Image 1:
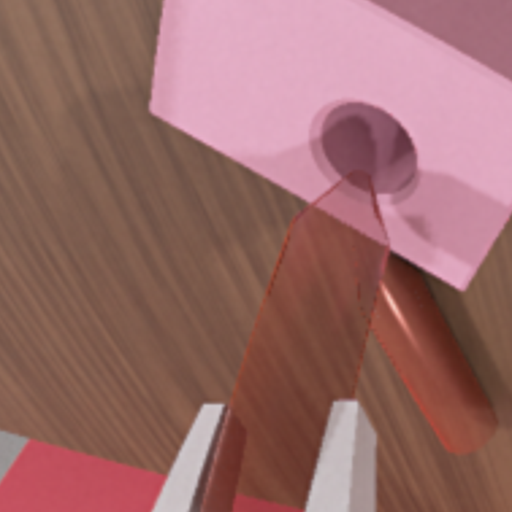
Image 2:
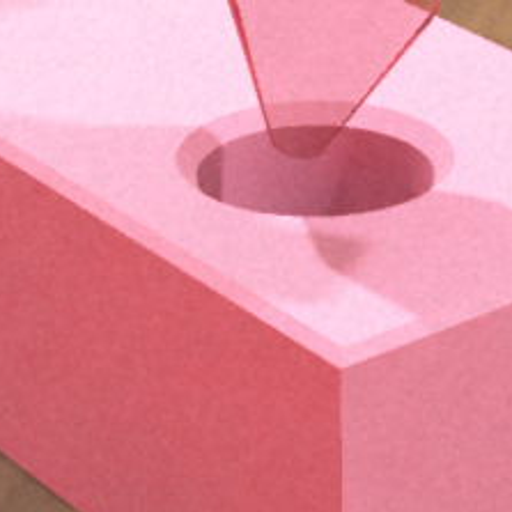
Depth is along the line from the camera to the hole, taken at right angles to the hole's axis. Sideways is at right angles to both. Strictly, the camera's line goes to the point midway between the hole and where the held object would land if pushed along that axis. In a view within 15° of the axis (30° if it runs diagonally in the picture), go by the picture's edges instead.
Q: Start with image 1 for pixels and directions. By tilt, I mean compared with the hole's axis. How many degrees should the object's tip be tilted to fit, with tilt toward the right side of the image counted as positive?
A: 15°
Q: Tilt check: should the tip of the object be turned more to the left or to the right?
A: right
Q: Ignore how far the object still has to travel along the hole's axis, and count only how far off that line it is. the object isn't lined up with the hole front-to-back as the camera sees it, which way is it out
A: back, away from the camera
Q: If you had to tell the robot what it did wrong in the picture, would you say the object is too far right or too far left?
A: I'd say it's too far right.
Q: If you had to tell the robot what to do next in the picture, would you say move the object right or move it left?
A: I'd say move it left.
